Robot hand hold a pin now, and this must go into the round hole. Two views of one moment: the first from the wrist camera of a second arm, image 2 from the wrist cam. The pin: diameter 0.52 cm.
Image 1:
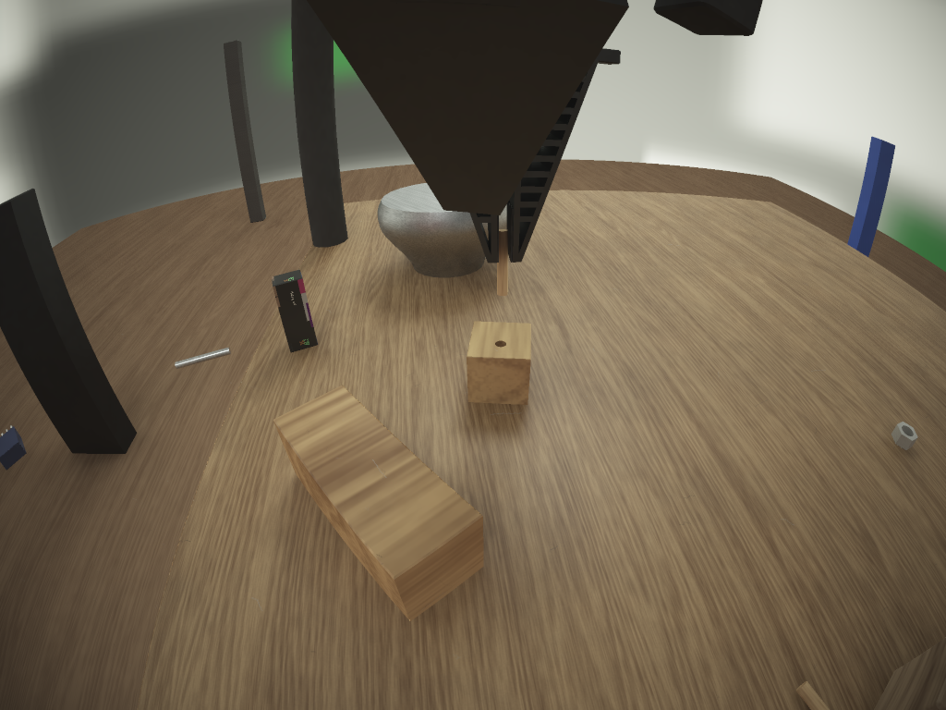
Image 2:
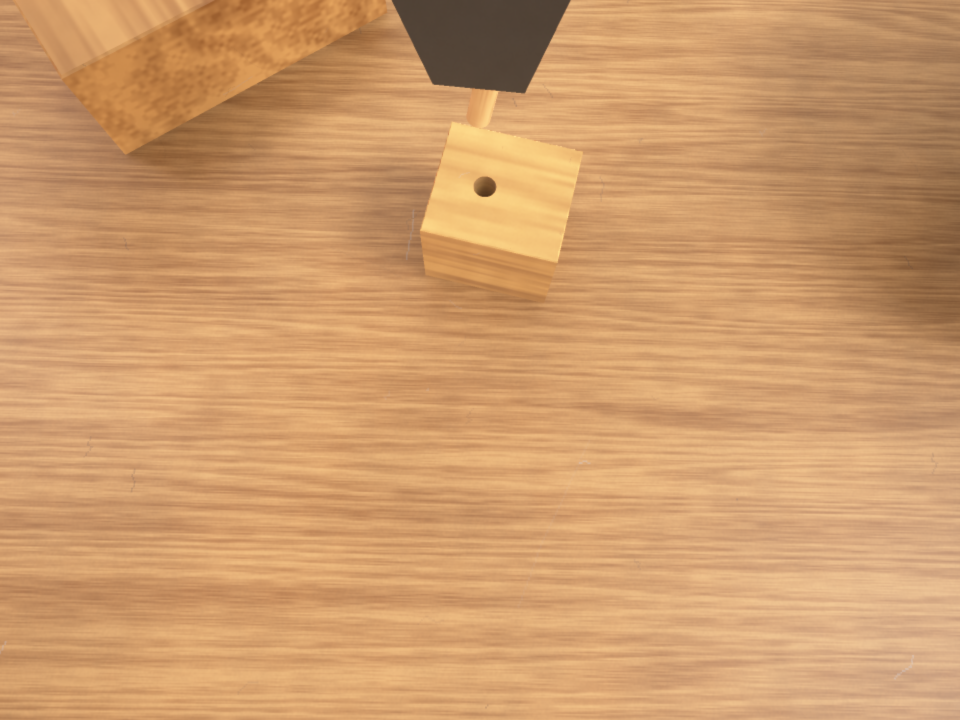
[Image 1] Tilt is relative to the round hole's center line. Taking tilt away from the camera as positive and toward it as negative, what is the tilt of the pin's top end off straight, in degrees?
+7°

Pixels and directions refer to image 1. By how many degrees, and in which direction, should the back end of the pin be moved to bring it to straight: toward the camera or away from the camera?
7°, toward the camera

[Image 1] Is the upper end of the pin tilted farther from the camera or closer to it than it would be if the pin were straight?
farther

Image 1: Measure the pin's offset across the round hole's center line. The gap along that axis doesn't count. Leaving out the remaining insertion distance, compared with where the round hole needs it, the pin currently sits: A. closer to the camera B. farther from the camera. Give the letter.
A
